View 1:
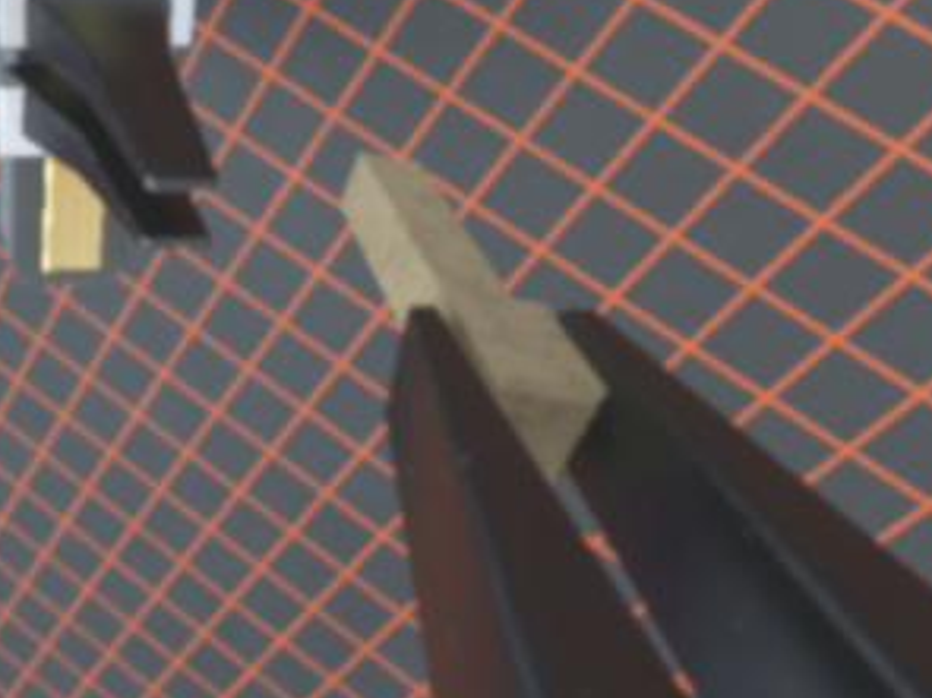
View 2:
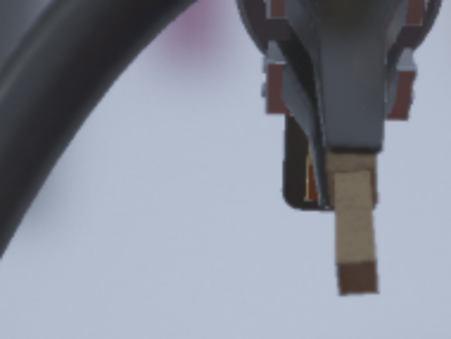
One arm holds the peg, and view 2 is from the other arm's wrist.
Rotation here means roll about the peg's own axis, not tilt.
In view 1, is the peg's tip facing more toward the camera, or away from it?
away
